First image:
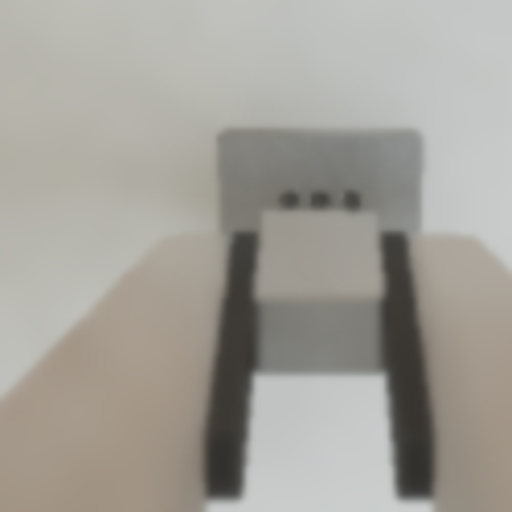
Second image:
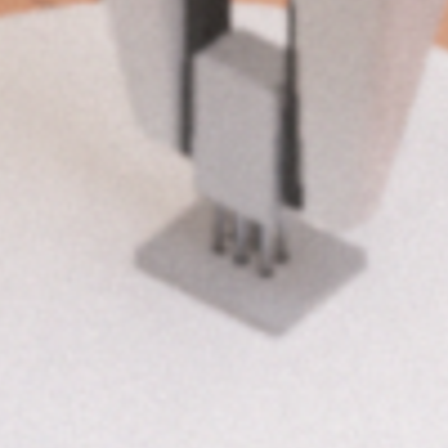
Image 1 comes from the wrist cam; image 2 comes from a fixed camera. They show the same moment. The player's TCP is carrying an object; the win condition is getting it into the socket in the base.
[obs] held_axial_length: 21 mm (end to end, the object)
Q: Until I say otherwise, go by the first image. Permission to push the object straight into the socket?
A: Yes. It's lined up and straight, so slide it straight in.
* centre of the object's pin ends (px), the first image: (319, 215)
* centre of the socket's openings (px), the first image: (320, 214)
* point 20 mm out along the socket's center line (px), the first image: (320, 329)
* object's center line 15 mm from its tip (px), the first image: (319, 297)
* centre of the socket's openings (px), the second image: (250, 253)
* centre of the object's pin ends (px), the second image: (250, 251)
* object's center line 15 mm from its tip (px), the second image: (255, 114)
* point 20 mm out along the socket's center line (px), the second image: (257, 69)
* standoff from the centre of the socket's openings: 0.2 mm
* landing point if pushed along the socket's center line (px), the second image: (250, 252)
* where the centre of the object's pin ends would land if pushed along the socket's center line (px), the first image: (319, 214)
